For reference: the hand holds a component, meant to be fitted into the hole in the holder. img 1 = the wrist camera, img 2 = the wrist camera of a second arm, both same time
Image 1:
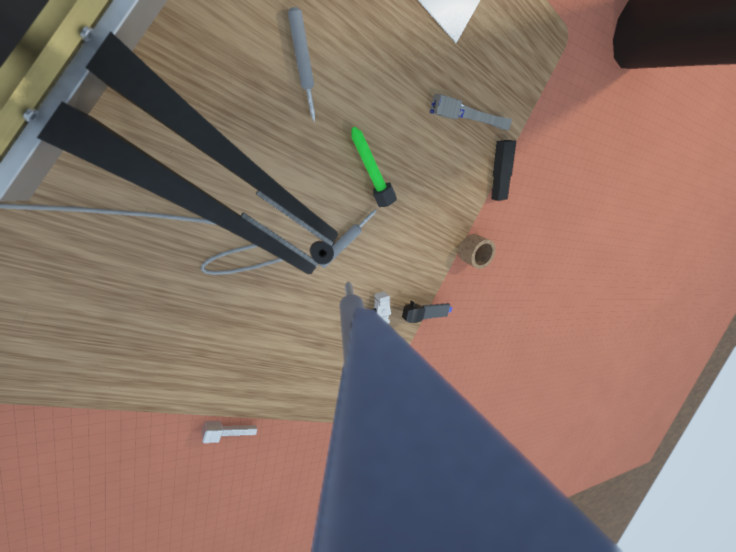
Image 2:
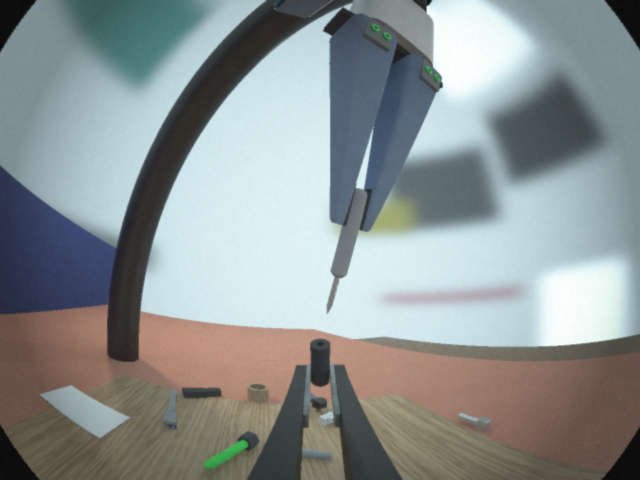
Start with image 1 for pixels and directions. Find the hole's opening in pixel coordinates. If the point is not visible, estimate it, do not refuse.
[322, 253]
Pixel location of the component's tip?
[347, 281]
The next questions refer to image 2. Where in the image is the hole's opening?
[320, 343]
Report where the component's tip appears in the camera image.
[327, 314]
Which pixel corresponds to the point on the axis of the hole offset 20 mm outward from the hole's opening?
[320, 307]
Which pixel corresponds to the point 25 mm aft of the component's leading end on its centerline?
[339, 269]
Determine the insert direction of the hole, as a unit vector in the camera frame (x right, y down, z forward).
[0.00, 0.99, 0.14]
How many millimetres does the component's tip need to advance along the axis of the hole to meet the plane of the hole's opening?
9.2 mm
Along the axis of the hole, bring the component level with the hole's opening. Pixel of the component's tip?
[326, 328]
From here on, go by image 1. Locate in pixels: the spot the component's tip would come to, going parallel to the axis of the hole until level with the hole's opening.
[345, 278]
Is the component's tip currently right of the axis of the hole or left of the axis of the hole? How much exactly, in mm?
Right, 9.9 mm
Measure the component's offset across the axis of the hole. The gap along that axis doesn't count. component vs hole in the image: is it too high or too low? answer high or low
low
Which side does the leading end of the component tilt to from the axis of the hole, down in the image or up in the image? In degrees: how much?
Up, 15°
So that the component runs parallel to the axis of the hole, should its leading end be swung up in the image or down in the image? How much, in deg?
Down, 15°
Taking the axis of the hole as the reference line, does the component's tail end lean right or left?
Left
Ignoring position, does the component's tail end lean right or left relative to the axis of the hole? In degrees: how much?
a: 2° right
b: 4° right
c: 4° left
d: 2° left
c
